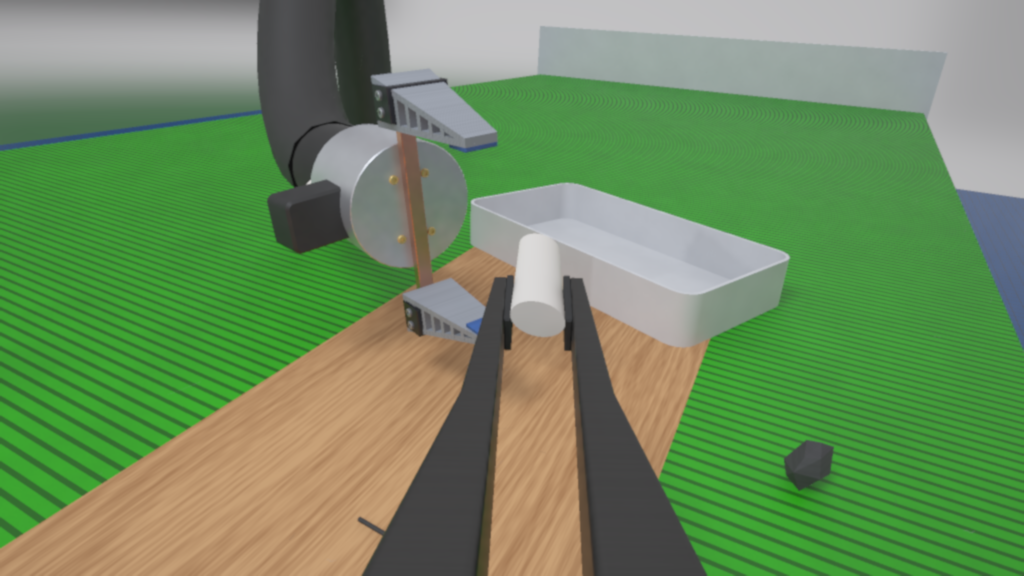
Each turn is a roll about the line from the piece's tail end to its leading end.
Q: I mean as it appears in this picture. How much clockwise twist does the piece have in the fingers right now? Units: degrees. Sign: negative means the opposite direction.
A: 16
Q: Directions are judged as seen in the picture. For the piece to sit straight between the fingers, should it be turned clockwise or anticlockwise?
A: Anticlockwise
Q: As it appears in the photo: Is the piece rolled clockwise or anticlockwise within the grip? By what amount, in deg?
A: 16° clockwise
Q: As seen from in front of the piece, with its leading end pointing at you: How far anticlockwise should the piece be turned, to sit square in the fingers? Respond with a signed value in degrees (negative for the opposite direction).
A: -16
